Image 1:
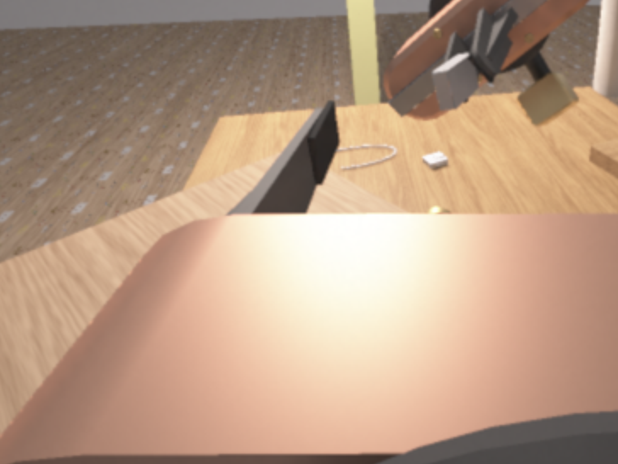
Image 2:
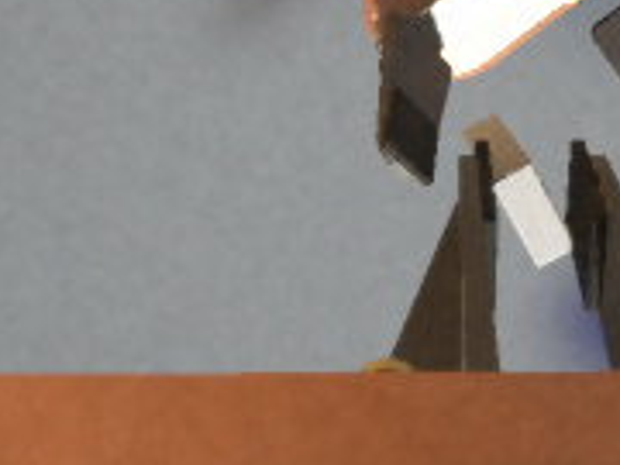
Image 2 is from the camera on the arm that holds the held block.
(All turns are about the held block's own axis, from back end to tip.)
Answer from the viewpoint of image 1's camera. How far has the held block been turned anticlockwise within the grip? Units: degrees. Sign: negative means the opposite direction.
-28

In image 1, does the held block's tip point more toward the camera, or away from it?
toward

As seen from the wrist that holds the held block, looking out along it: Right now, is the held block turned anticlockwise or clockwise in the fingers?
anticlockwise

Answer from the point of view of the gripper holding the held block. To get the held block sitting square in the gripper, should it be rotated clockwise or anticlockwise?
clockwise
